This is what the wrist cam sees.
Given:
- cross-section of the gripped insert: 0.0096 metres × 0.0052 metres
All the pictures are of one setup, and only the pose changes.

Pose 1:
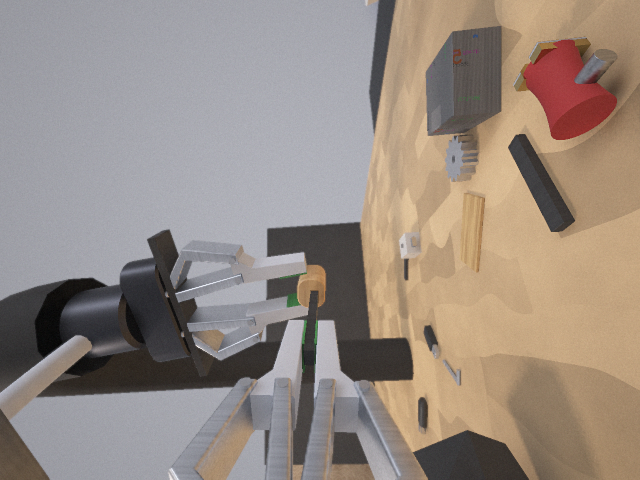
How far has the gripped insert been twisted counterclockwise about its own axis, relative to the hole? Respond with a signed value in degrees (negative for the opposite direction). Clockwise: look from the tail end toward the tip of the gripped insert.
0
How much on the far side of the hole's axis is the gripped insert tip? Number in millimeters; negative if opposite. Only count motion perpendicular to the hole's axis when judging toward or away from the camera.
-0.1
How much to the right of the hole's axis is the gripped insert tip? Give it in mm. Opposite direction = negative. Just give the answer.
-0.1
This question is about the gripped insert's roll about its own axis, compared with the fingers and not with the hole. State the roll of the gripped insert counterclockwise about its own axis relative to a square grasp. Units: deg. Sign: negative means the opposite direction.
0
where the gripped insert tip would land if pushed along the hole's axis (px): (314, 296)

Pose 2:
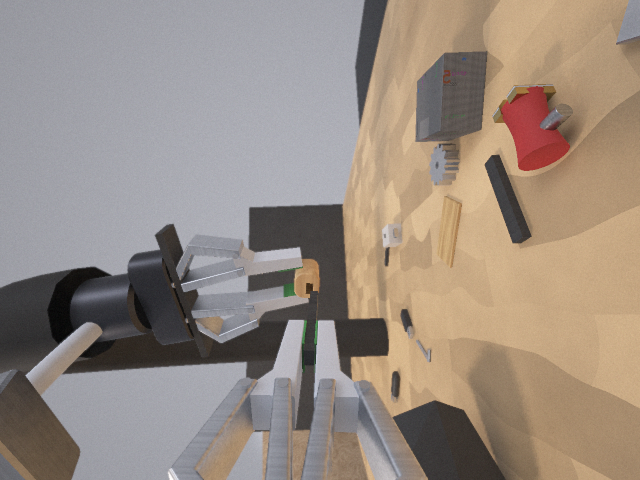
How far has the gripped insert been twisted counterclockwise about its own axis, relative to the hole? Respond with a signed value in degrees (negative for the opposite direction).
3
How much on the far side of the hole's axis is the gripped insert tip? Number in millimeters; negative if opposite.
-7.5
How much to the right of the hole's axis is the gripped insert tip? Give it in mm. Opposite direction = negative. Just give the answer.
3.4
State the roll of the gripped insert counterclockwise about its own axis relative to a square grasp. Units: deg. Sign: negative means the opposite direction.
0
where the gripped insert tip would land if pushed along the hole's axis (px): (313, 280)

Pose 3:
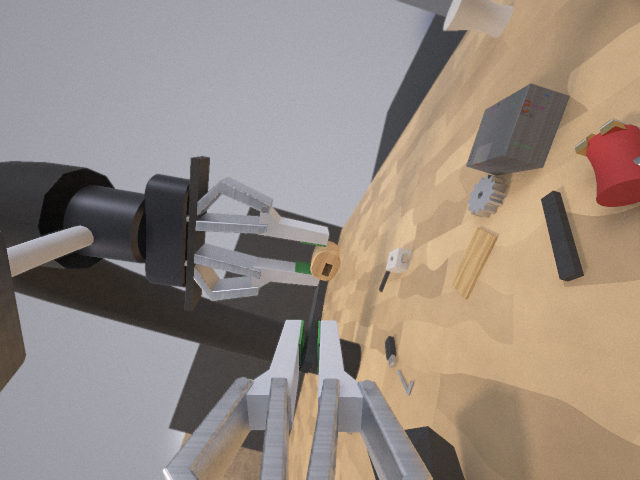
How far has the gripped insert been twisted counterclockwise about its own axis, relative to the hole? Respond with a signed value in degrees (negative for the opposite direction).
-1
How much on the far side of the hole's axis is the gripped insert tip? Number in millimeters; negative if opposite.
5.3
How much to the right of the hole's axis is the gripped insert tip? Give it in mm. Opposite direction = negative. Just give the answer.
-3.9
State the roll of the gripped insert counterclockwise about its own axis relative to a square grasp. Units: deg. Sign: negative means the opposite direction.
-21
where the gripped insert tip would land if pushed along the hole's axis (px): (321, 276)

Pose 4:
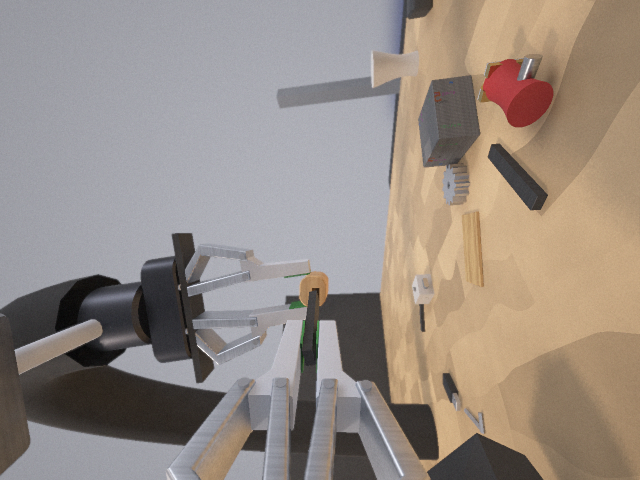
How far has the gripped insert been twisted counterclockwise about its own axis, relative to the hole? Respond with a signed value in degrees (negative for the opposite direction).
13
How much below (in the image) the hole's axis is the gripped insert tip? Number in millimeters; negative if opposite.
0.0
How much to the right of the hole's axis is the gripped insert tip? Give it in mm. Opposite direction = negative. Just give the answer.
0.0
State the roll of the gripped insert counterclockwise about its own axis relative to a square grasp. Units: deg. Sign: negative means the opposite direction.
13
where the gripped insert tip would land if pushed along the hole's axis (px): (315, 294)

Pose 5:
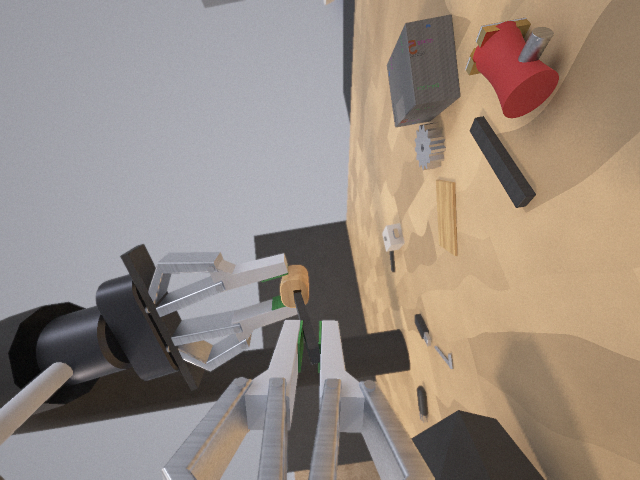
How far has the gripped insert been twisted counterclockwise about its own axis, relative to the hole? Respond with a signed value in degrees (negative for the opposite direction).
2
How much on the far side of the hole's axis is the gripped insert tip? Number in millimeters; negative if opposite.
1.5
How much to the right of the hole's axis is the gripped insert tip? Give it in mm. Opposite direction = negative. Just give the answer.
0.2
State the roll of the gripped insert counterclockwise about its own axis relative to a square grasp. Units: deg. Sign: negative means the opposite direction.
7
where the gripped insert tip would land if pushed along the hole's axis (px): (298, 298)

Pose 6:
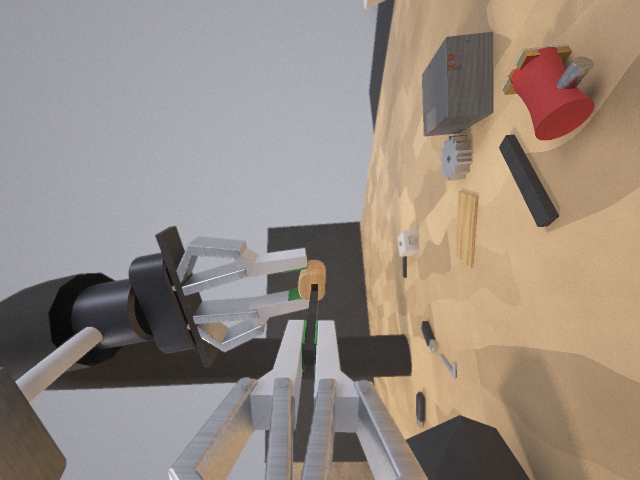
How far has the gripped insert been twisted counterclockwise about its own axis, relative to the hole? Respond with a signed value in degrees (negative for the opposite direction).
0
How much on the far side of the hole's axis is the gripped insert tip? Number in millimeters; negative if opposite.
0.0
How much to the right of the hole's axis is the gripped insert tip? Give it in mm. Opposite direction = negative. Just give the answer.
0.0
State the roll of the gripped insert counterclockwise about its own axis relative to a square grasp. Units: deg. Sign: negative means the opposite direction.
0
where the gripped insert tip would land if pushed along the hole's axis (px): (314, 290)

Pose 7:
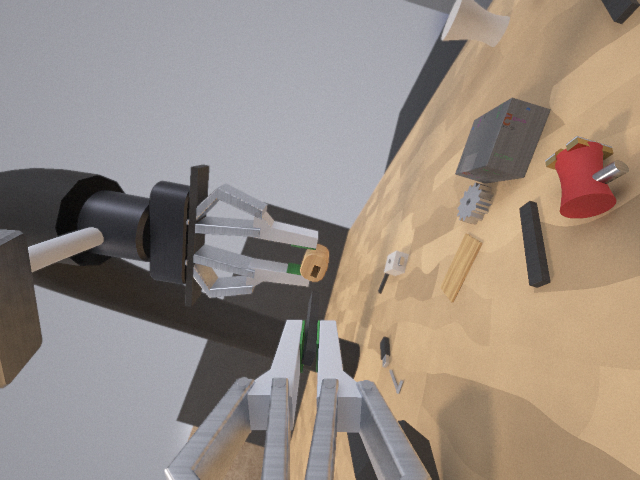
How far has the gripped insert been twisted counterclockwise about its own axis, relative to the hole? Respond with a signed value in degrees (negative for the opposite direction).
5
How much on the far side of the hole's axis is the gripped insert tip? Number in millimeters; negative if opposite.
7.7
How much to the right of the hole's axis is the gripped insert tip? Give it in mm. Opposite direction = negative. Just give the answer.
2.4
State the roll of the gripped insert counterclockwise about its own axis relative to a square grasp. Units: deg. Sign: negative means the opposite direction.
-16
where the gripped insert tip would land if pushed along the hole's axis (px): (316, 280)
